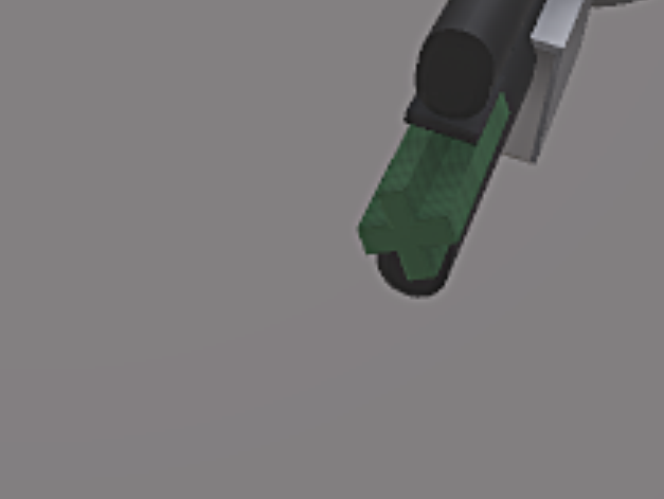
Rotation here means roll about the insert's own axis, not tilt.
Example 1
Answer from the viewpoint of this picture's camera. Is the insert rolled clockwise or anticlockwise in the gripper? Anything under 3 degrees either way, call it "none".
Anticlockwise
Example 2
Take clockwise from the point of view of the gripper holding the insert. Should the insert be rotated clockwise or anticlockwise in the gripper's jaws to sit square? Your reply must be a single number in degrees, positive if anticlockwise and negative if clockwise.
30
